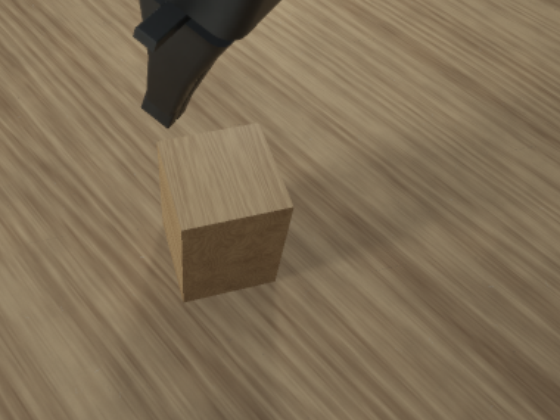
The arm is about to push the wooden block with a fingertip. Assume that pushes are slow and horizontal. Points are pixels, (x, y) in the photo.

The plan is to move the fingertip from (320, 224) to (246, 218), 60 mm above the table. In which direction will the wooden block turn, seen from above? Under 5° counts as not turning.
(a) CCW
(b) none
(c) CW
c
